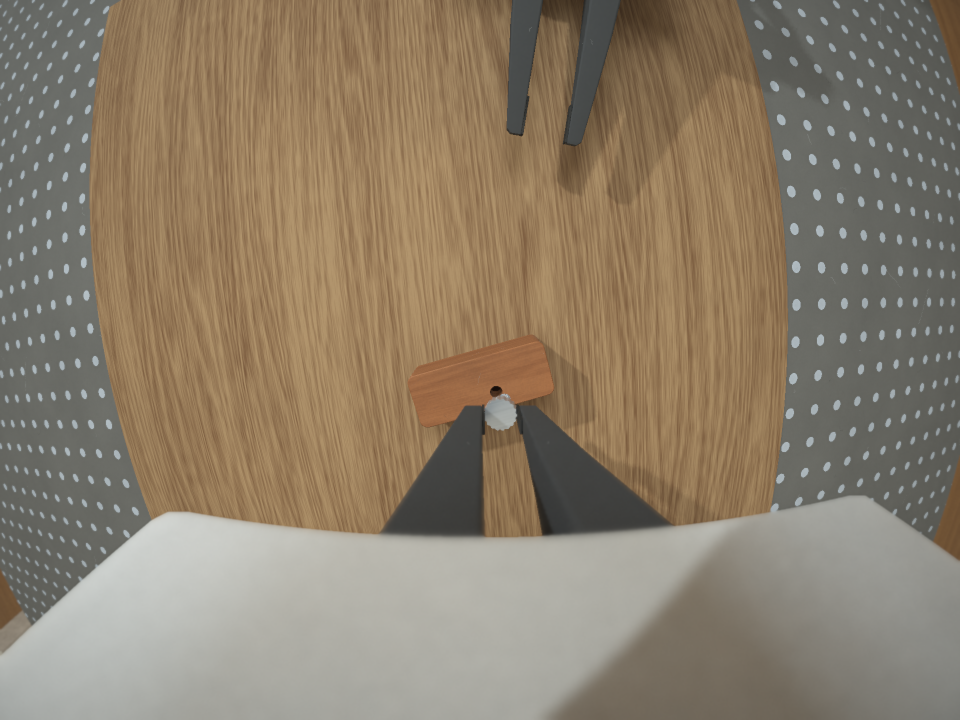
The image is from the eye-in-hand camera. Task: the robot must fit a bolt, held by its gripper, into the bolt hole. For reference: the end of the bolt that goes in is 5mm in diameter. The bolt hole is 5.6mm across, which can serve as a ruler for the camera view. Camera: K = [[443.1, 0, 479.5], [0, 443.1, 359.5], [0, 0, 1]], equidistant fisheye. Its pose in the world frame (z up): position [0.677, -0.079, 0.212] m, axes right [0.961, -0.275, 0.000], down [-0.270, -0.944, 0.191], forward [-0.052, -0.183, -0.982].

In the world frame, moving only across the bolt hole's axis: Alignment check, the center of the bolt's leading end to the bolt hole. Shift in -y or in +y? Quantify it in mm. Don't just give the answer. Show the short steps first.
Move right ≈ -3.0 mm, along [0.99, -0.11, 0.00]
Move away from the camera ≈ 0.9 mm, along [-0.11, -0.99, 0.00]
y: -3.0 × -0.11 + 0.9 × -0.99 = -0.6 mm
=> -y, 0.6 mm

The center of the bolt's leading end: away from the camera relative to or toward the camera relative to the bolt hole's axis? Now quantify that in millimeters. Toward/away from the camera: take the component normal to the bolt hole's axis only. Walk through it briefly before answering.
Leading end at (504, 399), bolt hole at (496, 391)
Gap along the axis ≈ 16.8 mm
Pushed straight in, it lands at (502, 388)
Its miss has a component of 2.1 px toward the camera
Scale that way ≈ 2.19 px/mm
Offset = 2.1 / 2.19 = 1.0 mm
=> toward, 1.0 mm

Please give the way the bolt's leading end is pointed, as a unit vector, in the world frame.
[0.12, -0.05, -0.99]

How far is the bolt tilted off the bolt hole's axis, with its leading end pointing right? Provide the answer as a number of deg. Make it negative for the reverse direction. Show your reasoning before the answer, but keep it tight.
Leading end at (504, 399)
20 mm back along its center line: (500, 413)
If it were straight, that would be at (507, 414)
The difference has a component of 7.2 px left
At about 2.77 px/mm, that's 7.2 / 2.77 = 2.6 mm
Its tail end leans asin(2.6 / 20) = 7° that way, so its leading end points right
=> 7

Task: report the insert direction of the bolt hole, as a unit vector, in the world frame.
[0.00, 0.00, -1.00]

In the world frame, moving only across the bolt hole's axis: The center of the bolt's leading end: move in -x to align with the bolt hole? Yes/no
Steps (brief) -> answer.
Move right ≈ -3.0 mm, along [0.99, -0.11, 0.00]
Move away from the camera ≈ 0.9 mm, along [-0.11, -0.99, 0.00]
x: -3.0 × 0.99 + 0.9 × -0.11 = -3.1 mm
=> yes

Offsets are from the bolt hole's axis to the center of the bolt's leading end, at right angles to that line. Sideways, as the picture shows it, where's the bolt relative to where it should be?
Too far right

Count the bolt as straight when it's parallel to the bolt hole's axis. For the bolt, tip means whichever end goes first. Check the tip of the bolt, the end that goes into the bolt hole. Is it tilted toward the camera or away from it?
Away from it

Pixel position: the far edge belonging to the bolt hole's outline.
(497, 397)

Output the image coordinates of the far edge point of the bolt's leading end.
(505, 405)

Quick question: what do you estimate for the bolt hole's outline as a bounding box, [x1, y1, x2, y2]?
[490, 385, 502, 398]

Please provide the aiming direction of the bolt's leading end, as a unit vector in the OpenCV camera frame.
[0.13, -0.18, 0.98]
